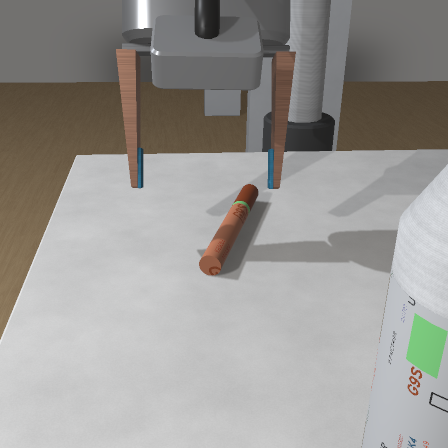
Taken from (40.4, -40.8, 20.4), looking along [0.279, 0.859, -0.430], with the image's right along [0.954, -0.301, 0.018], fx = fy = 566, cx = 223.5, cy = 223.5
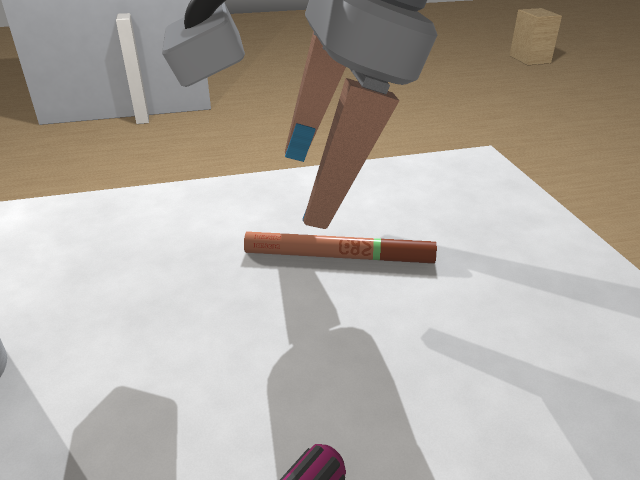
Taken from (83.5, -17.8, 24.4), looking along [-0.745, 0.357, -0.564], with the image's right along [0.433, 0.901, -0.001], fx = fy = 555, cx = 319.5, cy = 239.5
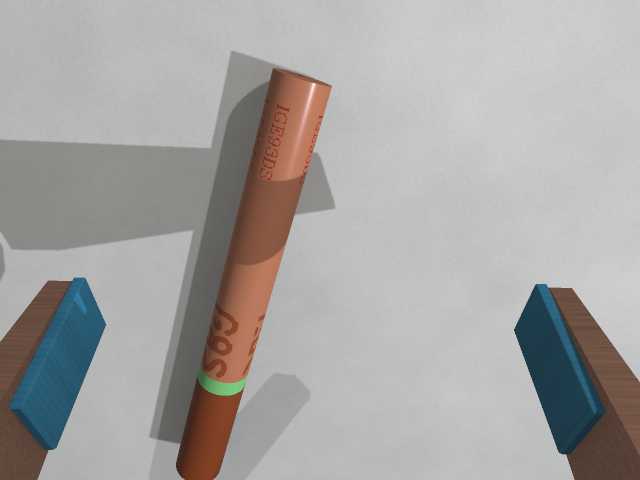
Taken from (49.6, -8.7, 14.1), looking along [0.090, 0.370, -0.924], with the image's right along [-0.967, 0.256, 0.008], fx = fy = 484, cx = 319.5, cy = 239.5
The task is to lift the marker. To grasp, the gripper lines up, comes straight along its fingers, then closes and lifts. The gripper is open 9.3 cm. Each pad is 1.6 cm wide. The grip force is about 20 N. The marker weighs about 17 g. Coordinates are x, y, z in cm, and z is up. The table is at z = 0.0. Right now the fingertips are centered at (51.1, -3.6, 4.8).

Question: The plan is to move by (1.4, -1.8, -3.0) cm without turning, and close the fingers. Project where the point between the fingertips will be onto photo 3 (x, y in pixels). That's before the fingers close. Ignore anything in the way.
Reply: (243, 200)

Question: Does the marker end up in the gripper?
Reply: No

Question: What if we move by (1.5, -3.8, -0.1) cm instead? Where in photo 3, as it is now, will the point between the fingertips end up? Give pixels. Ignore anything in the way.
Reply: (186, 151)

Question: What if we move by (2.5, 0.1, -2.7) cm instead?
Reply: (226, 277)
